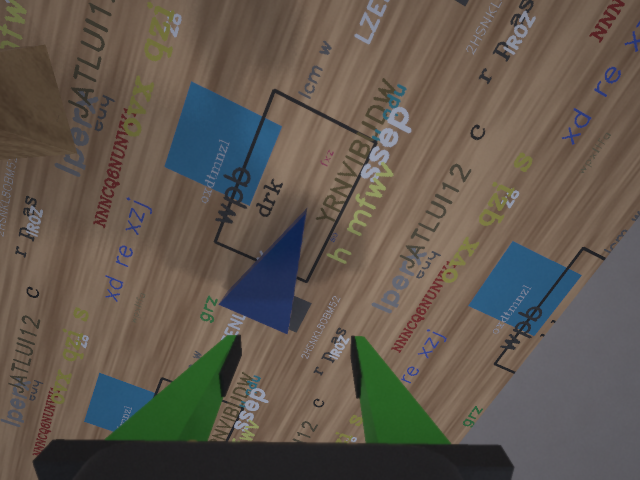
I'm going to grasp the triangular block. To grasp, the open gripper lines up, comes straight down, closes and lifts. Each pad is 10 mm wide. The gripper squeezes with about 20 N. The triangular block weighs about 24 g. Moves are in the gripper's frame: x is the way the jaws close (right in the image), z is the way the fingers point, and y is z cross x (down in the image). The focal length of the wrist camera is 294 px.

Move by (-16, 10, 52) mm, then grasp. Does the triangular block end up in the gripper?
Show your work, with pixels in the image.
Open fingertips: (239, 304) and (315, 304)
Their height above the table: 10 mm
Way in: a finger hits the triangular block at (234, 303).
Answer: No.
